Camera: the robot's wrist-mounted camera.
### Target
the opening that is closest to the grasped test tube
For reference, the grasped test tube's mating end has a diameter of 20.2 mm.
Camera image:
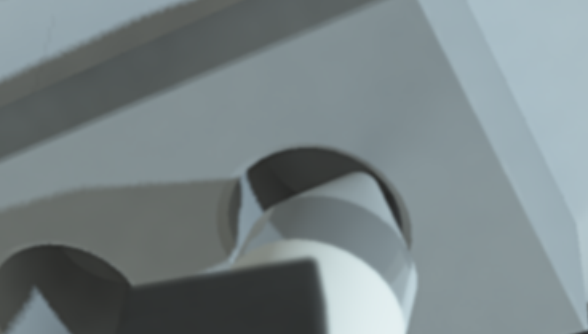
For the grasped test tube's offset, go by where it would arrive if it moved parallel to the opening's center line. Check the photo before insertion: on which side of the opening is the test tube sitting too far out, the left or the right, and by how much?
The right, 5 mm
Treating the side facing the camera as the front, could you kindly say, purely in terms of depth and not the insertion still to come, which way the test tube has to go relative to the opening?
Toward the back
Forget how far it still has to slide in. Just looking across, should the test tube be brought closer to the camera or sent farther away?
farther away
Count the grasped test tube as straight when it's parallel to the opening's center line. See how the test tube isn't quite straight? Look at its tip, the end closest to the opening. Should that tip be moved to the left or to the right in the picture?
Left
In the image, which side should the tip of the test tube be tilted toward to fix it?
Left
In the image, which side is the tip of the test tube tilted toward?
Right
